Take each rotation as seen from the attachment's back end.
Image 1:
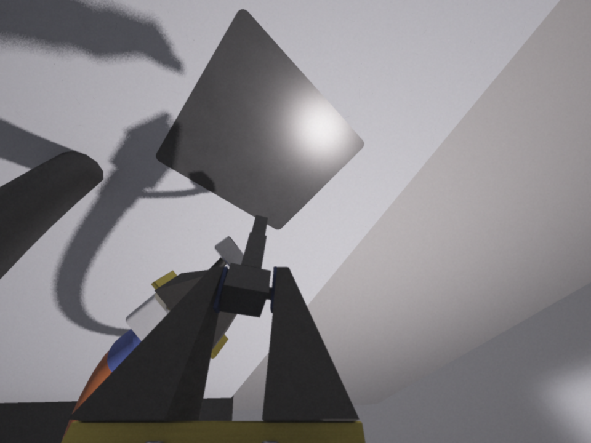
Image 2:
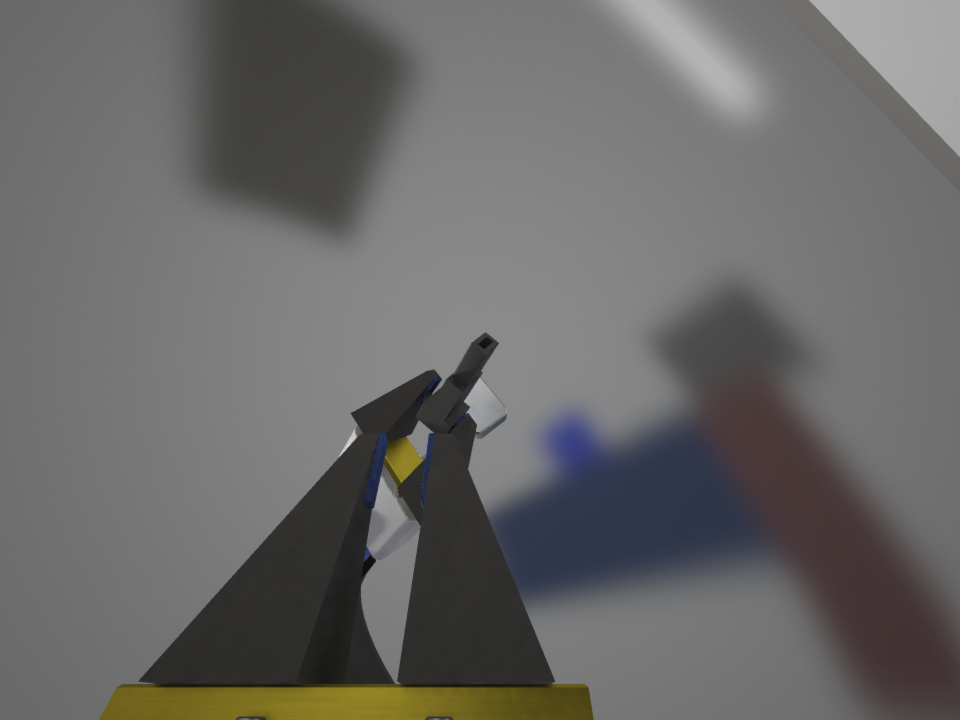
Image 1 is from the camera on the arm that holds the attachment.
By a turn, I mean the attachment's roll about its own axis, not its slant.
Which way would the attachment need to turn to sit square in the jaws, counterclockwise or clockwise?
Counterclockwise

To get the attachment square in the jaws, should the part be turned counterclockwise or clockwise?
Counterclockwise
